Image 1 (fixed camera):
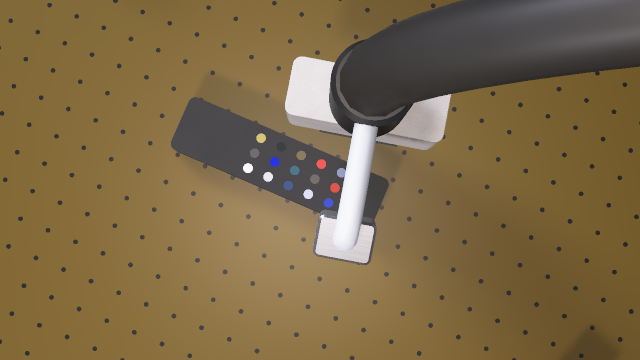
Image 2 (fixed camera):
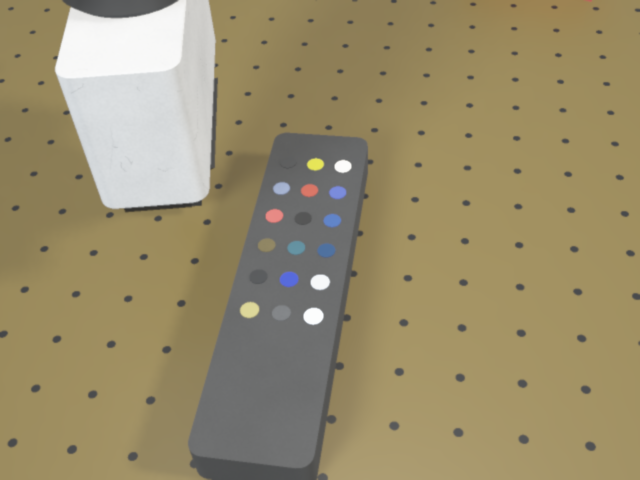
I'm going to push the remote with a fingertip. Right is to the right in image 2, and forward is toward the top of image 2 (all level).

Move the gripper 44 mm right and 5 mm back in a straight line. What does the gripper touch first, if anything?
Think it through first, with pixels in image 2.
Path of the gripper's tip: (186, 202) to (287, 207)
Height above the table: 7 mm to 7 mm
After 25 mm, a finger hits the remote at (259, 198).
Answer: The remote
